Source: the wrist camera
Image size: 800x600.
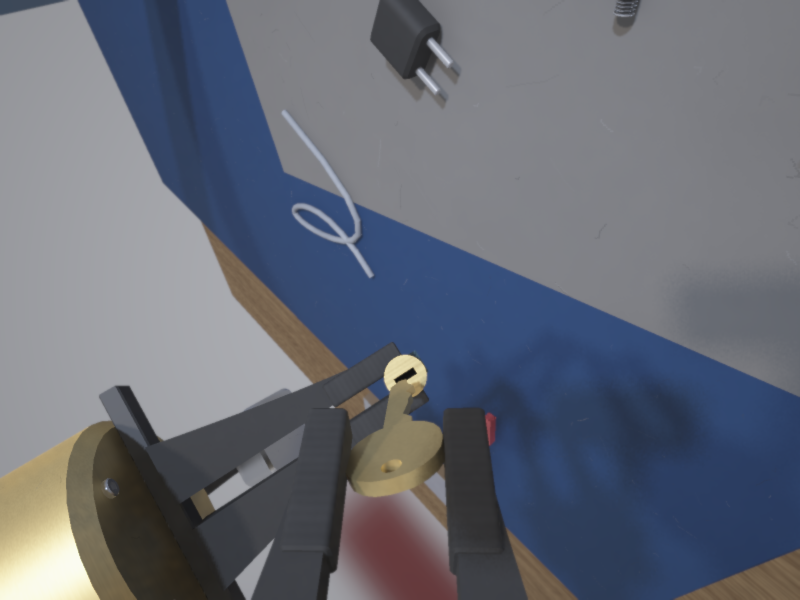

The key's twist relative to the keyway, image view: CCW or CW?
CW

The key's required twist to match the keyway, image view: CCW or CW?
CCW

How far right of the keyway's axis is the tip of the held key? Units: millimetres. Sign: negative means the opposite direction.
0

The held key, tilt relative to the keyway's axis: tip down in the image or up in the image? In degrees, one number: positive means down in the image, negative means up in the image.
-18

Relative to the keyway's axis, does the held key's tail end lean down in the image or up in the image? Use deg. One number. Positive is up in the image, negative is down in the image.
-18

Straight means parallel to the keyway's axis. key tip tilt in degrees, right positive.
2

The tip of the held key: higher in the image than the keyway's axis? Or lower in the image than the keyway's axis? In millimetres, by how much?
lower, 1 mm

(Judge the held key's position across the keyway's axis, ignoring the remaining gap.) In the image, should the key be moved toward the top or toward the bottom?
Top

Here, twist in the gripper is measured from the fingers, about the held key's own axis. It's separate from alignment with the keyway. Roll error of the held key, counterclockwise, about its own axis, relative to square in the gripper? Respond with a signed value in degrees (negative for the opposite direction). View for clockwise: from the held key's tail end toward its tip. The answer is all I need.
16

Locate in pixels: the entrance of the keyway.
[405, 376]

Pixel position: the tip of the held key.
[404, 383]

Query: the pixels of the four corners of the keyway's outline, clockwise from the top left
[393, 379], [413, 366], [417, 373], [397, 386]

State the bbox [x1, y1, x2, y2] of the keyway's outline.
[393, 366, 417, 386]

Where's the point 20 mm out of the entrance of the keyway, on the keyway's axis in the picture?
[404, 382]

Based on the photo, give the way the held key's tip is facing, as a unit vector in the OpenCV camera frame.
[0.06, -0.20, 0.98]

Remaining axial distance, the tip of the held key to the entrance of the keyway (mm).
Can't tell exactly when looking along the axis: probably 5 to 20 mm. A look from the side would help.

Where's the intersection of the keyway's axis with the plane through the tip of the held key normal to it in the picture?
[405, 379]

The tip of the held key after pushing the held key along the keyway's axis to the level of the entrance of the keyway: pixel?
[404, 380]

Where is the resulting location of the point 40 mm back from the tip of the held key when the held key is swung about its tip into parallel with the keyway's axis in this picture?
[401, 401]
